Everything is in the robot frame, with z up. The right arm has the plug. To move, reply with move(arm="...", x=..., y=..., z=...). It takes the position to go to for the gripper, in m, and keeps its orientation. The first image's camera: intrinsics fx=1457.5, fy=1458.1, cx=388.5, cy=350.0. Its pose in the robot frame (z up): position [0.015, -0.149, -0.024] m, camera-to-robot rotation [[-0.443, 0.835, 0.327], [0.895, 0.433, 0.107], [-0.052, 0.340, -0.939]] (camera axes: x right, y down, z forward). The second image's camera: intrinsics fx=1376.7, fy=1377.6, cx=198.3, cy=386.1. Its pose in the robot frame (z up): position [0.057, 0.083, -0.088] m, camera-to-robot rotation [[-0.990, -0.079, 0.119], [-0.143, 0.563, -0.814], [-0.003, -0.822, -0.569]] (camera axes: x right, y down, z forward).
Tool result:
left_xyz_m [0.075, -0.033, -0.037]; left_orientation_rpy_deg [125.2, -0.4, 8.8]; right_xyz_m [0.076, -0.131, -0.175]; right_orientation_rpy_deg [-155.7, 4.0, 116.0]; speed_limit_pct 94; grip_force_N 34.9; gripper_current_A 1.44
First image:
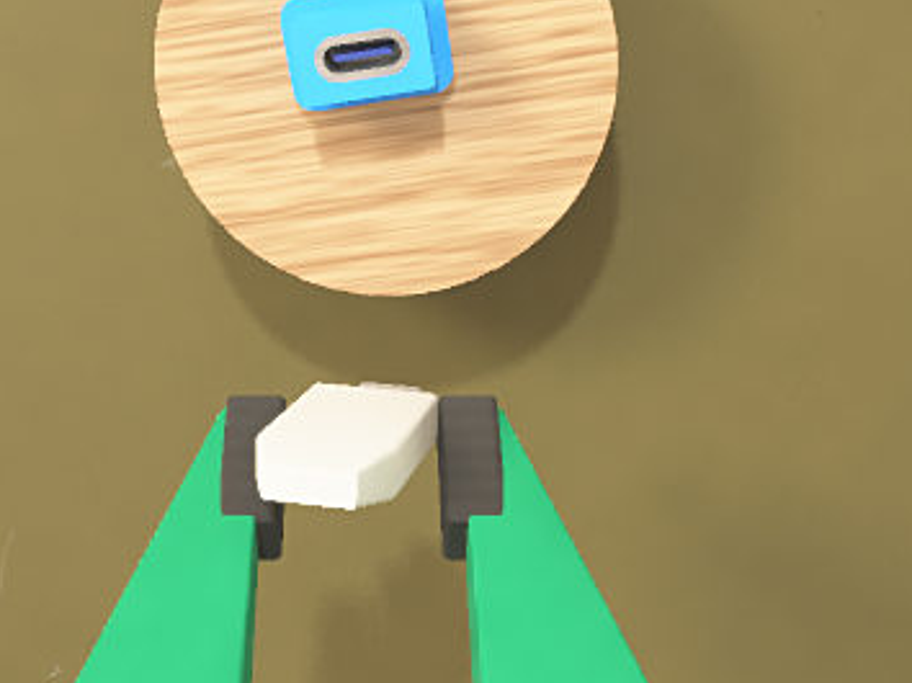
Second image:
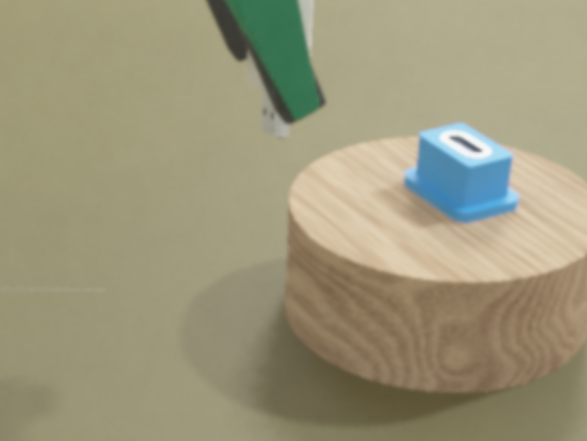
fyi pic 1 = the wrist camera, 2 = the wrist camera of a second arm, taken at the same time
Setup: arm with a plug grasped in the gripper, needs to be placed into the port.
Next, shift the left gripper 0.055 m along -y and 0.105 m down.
move(arm="left", x=0.075, y=-0.088, z=-0.142)

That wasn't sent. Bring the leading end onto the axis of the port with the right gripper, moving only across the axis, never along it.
move(arm="right", x=0.044, y=-0.151, z=-0.175)
